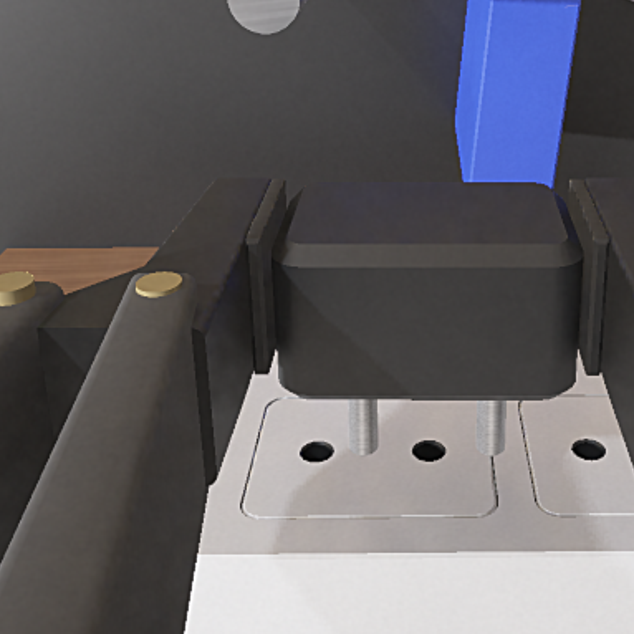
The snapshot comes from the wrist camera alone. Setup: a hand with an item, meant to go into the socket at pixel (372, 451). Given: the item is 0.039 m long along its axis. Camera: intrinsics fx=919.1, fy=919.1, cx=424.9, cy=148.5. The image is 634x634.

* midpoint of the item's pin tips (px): x=427, y=448
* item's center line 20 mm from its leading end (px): x=427, y=331
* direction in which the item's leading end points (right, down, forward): [0.00, 0.95, 0.32]
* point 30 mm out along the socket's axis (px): x=369, y=292
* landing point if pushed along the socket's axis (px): x=427, y=512
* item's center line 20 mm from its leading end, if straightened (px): x=427, y=331
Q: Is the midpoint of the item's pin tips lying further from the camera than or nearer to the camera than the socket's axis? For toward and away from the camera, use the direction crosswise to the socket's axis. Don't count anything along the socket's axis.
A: nearer
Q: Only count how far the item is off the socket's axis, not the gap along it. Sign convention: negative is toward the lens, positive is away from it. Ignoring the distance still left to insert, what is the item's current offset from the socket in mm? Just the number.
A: -15.2
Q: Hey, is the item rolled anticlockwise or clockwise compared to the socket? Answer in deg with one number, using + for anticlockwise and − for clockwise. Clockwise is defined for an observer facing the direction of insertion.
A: -1
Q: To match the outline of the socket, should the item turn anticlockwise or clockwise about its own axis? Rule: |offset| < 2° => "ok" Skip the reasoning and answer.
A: ok
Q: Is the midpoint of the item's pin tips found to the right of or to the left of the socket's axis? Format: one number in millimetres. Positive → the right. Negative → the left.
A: 8.6
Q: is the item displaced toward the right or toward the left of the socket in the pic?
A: toward the right
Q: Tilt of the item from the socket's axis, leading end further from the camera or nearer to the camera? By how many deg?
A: 0°
